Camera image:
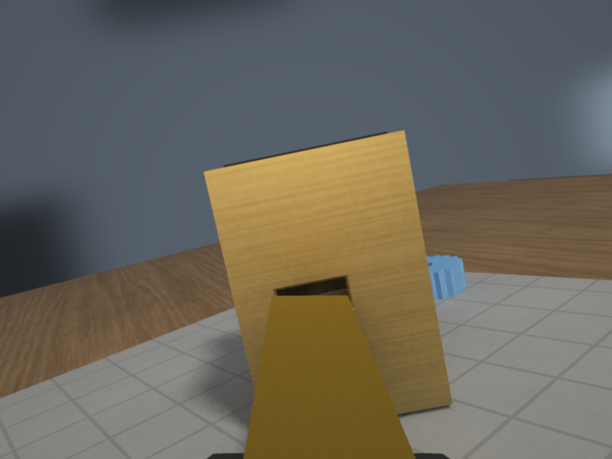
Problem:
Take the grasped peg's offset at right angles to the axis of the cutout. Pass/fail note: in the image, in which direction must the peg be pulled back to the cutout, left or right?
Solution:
Right

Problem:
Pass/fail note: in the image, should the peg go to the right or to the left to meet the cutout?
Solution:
To the right

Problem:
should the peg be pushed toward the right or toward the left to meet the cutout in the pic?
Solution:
toward the right

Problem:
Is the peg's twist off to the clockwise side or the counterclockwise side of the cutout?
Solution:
clockwise

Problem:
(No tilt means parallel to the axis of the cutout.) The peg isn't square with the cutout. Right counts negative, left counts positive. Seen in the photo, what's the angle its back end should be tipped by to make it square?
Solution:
2.2°

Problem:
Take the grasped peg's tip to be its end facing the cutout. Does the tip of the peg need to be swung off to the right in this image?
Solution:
Yes.
